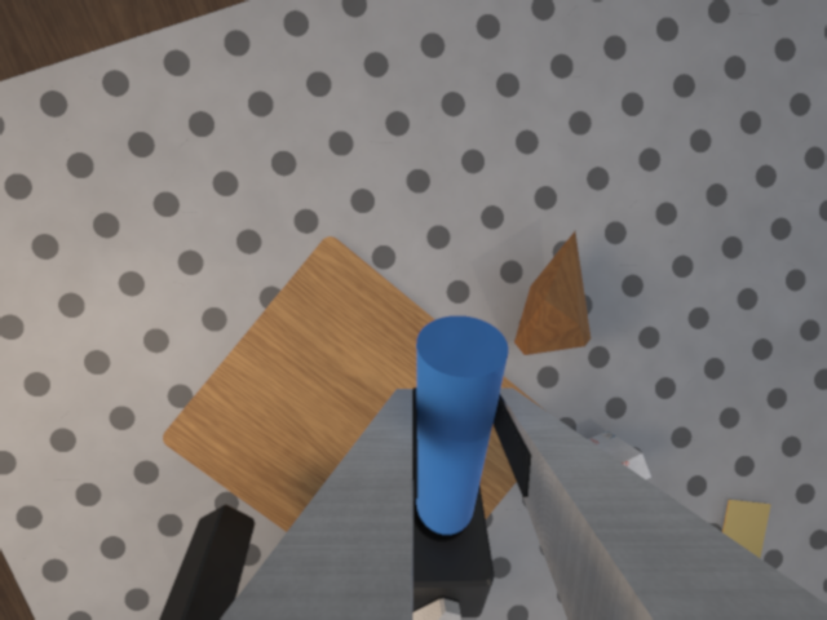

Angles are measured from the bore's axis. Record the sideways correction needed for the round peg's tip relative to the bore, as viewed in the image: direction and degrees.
Right, 2°
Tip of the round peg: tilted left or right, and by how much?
Left by 2°
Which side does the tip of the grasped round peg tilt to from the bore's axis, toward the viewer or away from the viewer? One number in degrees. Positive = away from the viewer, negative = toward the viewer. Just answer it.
-1
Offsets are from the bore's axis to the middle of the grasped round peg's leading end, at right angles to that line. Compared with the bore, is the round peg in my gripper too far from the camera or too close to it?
It's too close to the camera.
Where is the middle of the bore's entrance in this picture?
(440,507)
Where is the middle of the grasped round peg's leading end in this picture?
(445,502)
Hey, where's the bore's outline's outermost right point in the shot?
(468,509)
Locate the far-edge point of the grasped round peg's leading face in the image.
(445,474)
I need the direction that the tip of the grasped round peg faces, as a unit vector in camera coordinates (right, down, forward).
[0.01, 0.80, 0.60]
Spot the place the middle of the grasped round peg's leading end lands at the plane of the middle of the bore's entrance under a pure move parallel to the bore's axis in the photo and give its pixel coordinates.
(444,511)
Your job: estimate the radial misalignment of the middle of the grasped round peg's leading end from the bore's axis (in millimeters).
3 mm
